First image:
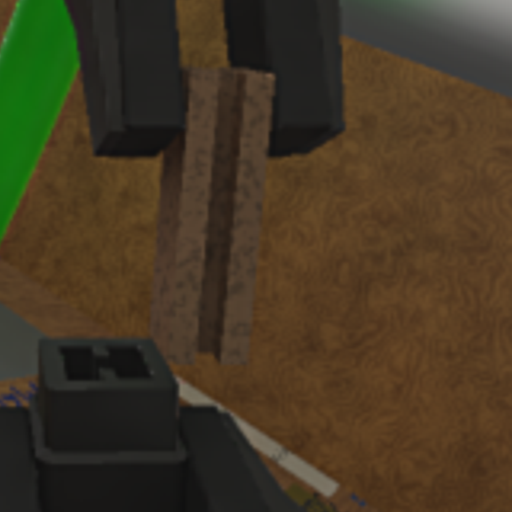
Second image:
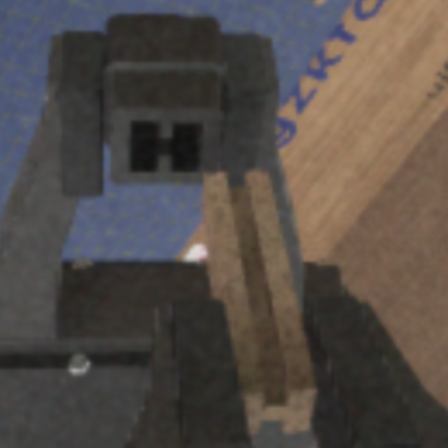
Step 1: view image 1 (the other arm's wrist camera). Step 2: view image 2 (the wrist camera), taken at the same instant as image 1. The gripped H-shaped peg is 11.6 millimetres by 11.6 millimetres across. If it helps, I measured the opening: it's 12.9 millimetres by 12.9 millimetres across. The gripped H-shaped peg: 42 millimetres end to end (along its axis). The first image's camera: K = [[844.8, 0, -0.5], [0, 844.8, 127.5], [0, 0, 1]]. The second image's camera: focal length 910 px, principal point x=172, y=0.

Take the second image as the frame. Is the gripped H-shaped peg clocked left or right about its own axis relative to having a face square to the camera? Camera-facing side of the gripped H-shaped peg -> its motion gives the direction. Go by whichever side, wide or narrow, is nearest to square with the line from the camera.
right
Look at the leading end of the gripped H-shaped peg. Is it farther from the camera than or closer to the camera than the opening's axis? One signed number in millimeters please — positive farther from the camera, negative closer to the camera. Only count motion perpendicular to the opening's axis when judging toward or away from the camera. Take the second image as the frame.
8
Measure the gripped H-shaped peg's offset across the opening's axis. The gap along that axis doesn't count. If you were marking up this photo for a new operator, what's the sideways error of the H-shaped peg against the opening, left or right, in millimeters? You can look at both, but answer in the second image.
Right, 12 mm
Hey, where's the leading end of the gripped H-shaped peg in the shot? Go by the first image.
x=196, y=348
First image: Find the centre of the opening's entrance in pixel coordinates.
x=104, y=361
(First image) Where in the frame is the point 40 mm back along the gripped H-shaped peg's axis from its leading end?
x=218, y=81
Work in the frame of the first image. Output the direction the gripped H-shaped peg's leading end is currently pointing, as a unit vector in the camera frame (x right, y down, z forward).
[-0.05, 0.99, 0.14]
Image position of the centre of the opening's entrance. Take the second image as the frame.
x=165, y=148
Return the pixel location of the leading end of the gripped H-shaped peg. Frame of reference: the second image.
x=233, y=193
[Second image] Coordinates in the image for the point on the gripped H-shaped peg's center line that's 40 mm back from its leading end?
x=271, y=403
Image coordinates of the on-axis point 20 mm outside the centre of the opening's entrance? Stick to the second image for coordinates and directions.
x=170, y=237
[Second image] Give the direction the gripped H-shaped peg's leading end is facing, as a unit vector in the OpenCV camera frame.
[-0.09, -0.60, 0.79]
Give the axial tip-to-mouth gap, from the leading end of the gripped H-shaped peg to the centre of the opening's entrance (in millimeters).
5 mm
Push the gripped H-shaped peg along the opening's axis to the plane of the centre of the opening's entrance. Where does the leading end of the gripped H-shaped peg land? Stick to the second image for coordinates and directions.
x=231, y=173
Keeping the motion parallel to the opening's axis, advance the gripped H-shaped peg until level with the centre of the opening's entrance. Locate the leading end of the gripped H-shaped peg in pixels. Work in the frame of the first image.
x=194, y=379
